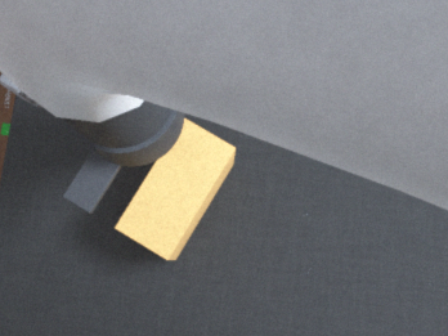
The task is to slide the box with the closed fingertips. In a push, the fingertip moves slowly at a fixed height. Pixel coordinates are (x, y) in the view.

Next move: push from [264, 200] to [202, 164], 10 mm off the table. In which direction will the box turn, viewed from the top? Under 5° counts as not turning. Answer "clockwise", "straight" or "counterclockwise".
counterclockwise

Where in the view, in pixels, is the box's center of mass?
[179, 193]

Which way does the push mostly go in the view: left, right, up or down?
left
